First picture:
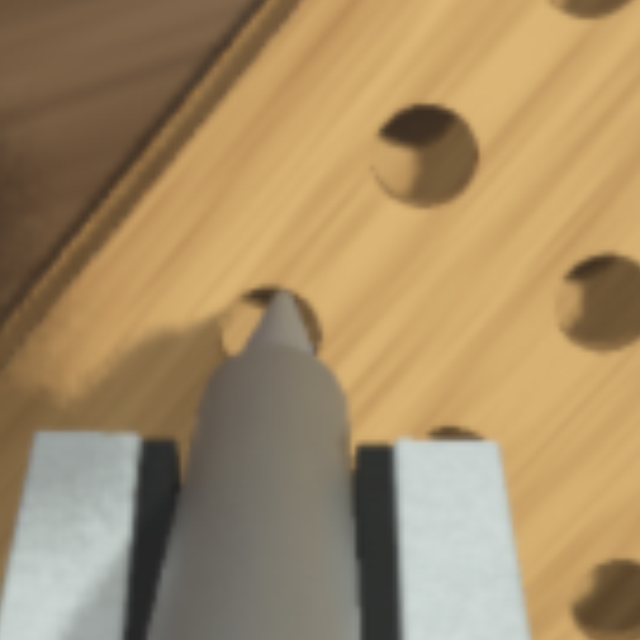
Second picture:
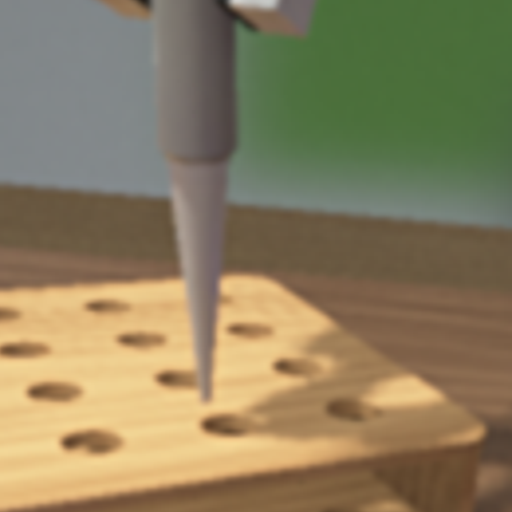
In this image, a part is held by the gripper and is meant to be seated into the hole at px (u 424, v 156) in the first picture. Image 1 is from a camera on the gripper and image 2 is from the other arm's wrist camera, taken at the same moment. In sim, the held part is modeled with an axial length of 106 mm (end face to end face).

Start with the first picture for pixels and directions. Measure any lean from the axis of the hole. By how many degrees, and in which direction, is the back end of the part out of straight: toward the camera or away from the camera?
7°, toward the camera

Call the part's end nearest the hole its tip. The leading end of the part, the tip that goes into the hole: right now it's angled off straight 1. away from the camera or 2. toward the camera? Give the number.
1
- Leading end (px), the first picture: (283, 299)
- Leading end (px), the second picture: (205, 401)
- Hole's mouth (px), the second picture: (92, 442)
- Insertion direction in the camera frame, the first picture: [0.01, -0.38, 0.93]
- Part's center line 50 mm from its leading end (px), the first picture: (270, 450)
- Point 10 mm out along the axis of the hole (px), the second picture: (90, 383)
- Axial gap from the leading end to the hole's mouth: 5.8 mm
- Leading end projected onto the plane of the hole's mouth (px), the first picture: (283, 280)
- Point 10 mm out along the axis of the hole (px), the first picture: (431, 184)
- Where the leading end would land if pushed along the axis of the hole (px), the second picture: (205, 434)

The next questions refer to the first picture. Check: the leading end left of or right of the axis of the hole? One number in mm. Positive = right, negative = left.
-14.9

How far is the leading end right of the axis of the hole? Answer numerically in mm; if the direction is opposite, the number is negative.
-14.9

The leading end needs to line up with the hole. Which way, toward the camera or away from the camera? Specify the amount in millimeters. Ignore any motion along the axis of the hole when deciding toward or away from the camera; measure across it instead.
Toward, 10.8 mm

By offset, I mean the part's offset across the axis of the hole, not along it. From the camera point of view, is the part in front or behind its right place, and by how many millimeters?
Behind, 10.8 mm
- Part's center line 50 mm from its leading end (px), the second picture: (196, 87)

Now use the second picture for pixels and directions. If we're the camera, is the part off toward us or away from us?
away from us

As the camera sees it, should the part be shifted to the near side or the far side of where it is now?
the near side
